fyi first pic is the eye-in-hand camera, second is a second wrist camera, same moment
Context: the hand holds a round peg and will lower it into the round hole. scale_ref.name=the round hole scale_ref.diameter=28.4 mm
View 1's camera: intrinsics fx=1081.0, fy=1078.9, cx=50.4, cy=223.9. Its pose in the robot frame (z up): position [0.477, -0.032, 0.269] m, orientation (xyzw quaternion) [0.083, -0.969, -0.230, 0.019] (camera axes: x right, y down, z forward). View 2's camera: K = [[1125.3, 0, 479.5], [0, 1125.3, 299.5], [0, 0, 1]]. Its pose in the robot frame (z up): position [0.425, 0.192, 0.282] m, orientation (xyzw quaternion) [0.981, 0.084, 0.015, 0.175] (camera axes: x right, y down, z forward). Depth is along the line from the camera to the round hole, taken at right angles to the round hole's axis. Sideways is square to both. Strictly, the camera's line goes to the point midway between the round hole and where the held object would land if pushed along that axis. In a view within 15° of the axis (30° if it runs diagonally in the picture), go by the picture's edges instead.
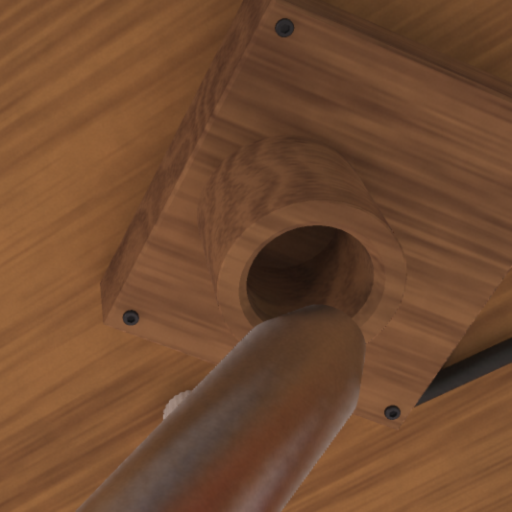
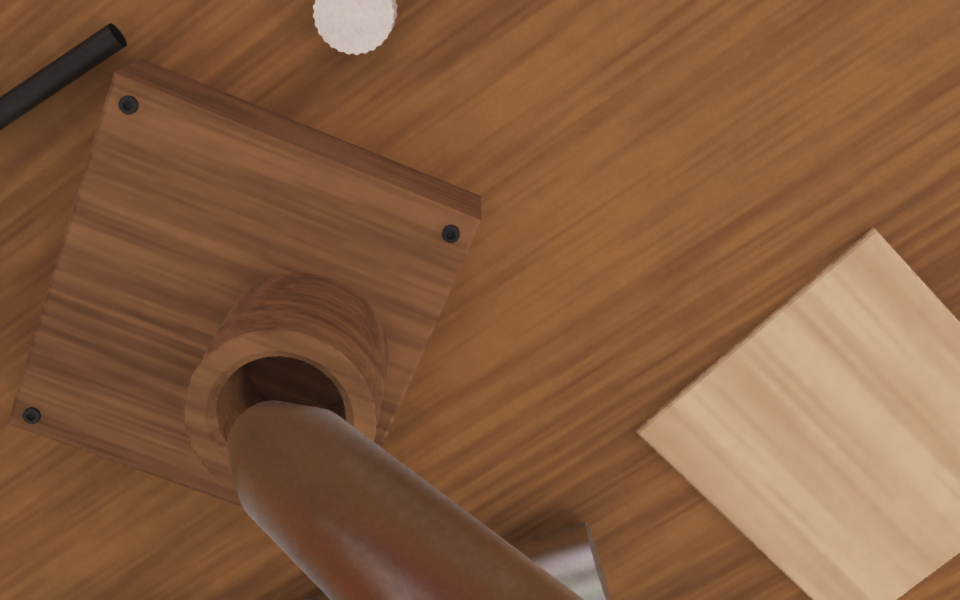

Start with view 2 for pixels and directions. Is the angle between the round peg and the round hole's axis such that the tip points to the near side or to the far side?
far side
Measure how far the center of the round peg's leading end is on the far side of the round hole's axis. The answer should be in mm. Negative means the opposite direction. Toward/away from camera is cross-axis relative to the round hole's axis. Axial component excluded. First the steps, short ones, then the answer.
View 2: tip at (265, 439), round hole at (279, 419)
View 1: tip at (326, 340), round hole at (311, 286)
Let g be the gap along the axis, d the offset away from view 2's camera, and s the offset to the right in view 2
s ≈ -1.3 mm
In view 2 it looks 4.7 mm out along the axis: 0.47 g + 0.88 d = 4.7
In view 1 it looks 11.6 mm out along the axis: 0.54 g - 0.57 d - 0.62 s = 11.6
Solving: g = 16.4 mm, d = -3.4 mm
So: -3.4
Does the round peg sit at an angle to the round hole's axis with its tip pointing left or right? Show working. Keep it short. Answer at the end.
Tip at (265, 439)
50 mm back along its center line: (391, 550)
If it were straight, that would be at (210, 583)
The difference has a component of 159.4 px right
At about 6.08 px/mm, that's 159.4 / 6.08 = 26.2 mm
Its rear end leans asin(26.2 / 50) = 32° that way, so its tip points left
So: left
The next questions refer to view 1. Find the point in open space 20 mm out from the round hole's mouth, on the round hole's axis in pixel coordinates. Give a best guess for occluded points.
(332, 335)
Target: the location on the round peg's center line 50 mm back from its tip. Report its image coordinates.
(217, 470)
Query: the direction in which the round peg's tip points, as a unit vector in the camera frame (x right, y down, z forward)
[0.57, -0.38, 0.73]
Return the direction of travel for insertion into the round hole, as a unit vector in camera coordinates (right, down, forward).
[0.00, -0.45, 0.89]
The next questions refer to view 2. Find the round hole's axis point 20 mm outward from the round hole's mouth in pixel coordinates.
(263, 464)
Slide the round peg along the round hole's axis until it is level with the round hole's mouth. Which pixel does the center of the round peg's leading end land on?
(279, 404)
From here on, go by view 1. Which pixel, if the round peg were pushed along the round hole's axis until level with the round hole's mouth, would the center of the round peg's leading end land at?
(309, 300)
